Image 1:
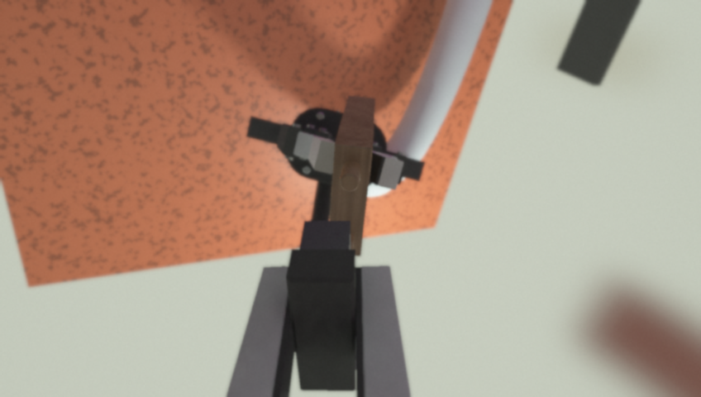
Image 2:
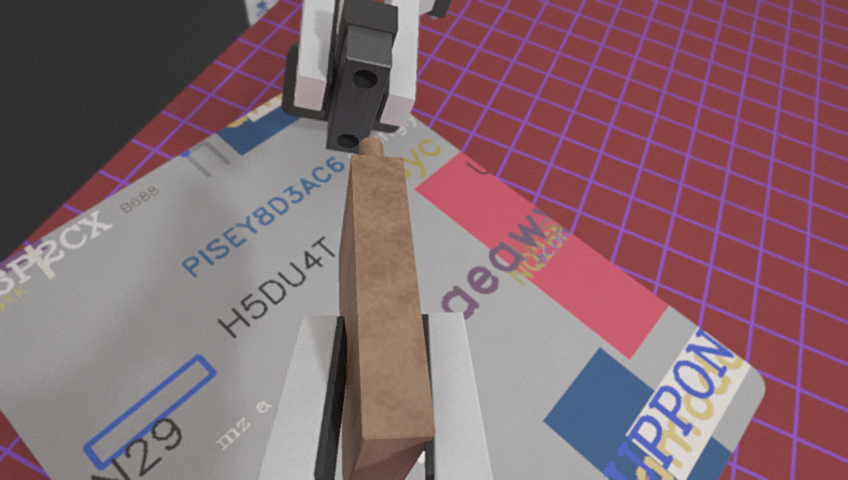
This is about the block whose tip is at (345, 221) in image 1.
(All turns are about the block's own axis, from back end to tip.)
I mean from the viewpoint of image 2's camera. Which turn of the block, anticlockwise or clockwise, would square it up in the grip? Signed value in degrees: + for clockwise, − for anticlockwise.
-11

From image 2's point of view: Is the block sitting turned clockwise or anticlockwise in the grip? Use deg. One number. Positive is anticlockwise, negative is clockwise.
-11

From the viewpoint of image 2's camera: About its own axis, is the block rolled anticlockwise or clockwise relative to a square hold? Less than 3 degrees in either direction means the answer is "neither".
clockwise
